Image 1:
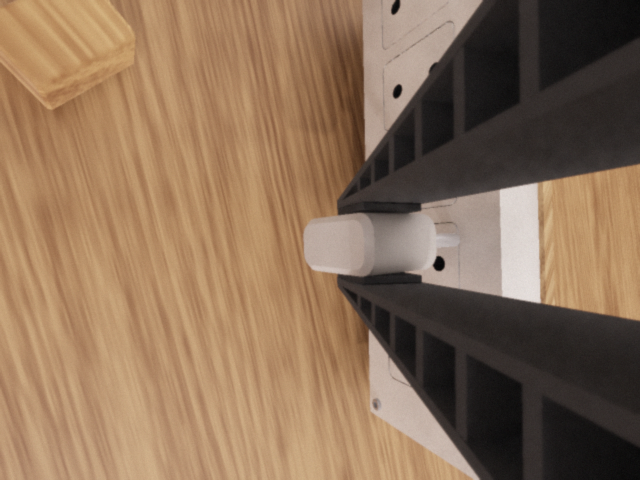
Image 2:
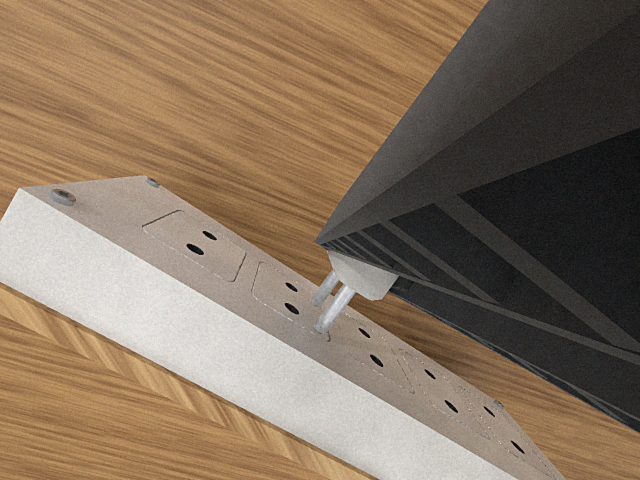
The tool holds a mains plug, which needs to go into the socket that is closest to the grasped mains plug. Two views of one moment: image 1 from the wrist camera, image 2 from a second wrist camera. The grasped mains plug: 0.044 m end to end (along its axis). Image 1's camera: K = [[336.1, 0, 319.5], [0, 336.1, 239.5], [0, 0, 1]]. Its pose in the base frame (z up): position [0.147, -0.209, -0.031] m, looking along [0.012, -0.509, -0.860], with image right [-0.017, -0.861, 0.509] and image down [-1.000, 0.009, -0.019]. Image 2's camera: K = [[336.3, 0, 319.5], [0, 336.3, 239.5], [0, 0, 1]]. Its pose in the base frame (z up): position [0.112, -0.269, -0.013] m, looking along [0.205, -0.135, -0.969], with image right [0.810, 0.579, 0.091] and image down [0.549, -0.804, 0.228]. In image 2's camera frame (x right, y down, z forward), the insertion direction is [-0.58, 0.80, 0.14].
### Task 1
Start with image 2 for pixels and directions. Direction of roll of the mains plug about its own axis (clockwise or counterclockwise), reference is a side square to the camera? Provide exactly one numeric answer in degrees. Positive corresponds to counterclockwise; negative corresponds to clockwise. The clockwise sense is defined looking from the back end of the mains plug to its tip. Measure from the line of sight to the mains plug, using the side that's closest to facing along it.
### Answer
+18
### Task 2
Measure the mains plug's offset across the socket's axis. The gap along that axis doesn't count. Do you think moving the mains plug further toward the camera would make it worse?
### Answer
Yes
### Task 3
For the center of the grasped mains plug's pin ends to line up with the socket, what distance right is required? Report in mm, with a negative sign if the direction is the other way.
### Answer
-10.6
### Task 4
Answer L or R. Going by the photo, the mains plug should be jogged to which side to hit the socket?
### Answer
L
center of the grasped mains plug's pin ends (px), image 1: (432, 240)
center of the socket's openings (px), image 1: (418, 262)
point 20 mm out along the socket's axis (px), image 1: (378, 265)
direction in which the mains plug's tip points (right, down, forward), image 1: [0.86, -0.03, 0.52]
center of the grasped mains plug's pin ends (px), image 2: (316, 316)
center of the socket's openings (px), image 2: (291, 297)
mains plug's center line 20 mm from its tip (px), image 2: (351, 267)
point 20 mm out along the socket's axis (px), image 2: (325, 251)
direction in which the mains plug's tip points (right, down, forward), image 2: [-0.56, 0.81, 0.15]
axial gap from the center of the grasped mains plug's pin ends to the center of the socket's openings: 1.9 mm
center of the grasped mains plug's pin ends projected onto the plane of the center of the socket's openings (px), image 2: (313, 320)
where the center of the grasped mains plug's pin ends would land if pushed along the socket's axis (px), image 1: (436, 239)
